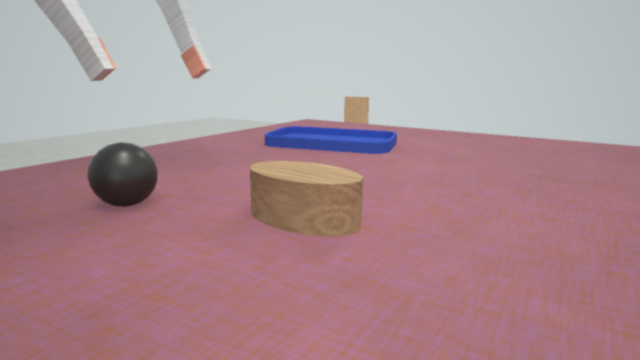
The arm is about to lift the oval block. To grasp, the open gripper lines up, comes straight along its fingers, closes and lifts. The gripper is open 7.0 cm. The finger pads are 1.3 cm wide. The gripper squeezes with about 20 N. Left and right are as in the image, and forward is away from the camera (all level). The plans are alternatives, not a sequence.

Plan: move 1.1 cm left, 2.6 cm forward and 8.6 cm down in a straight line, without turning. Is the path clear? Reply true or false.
false

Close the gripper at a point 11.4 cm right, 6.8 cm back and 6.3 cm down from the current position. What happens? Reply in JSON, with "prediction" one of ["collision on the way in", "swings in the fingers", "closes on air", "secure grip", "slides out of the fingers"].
{"prediction": "slides out of the fingers"}

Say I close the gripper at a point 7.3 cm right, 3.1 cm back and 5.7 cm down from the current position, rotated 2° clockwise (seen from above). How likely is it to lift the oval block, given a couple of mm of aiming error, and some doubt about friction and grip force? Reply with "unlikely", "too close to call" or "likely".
likely
